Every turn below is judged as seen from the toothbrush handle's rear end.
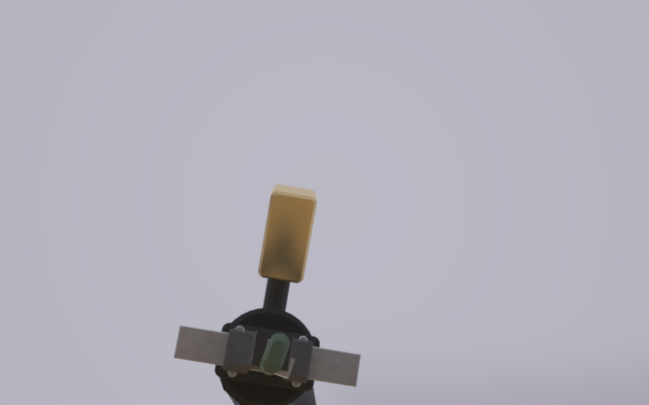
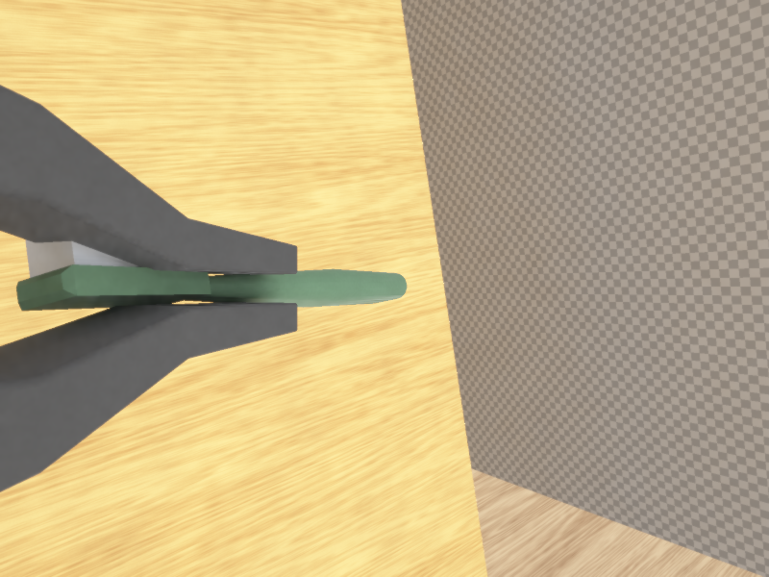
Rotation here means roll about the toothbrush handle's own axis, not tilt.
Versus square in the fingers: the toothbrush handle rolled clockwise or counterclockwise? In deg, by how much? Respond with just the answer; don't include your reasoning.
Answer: Counterclockwise, 11°
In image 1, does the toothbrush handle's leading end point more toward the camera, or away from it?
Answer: Toward
